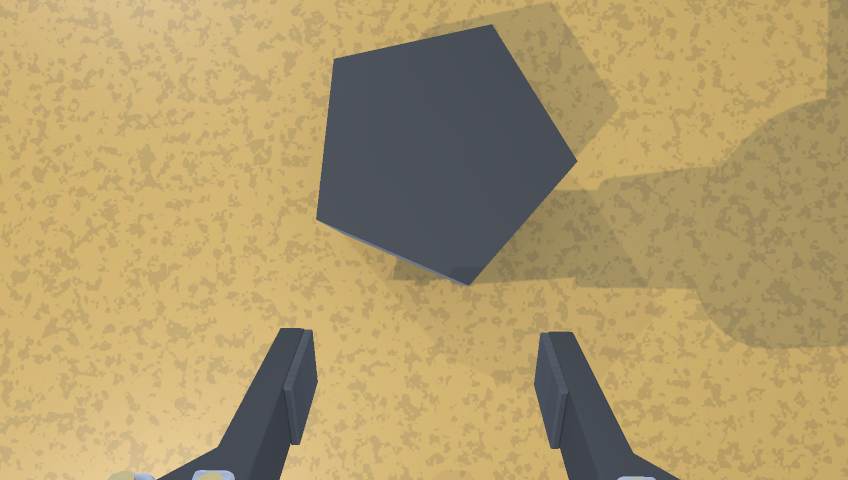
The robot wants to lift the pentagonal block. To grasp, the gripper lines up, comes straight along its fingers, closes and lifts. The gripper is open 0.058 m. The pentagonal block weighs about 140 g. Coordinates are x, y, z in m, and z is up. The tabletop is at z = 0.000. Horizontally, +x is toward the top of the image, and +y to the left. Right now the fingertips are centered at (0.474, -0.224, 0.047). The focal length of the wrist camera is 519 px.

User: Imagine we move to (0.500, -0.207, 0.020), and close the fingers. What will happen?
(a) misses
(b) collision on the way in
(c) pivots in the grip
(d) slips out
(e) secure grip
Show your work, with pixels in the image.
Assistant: Open fingertips: (284, 260) and (465, 262)
Their height above the table: 0.020 m
Way in: a finger hits the pentagonal block at (473, 279).
Answer: b
